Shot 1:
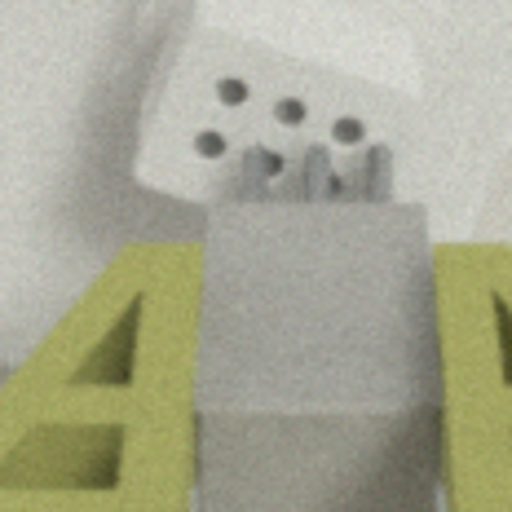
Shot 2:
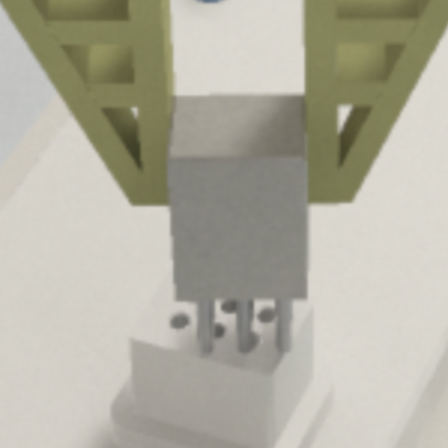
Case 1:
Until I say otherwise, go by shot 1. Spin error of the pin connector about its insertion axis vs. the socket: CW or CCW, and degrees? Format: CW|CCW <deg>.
CCW 21
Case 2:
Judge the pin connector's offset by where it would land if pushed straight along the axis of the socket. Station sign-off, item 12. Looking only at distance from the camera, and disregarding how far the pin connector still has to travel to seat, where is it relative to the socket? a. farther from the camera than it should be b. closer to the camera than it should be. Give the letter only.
a
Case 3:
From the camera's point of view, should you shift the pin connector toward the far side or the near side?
The near side
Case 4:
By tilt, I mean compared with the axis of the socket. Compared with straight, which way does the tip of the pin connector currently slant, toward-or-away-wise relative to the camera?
Toward the camera
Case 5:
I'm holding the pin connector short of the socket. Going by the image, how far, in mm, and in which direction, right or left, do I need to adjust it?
2.2 mm, left
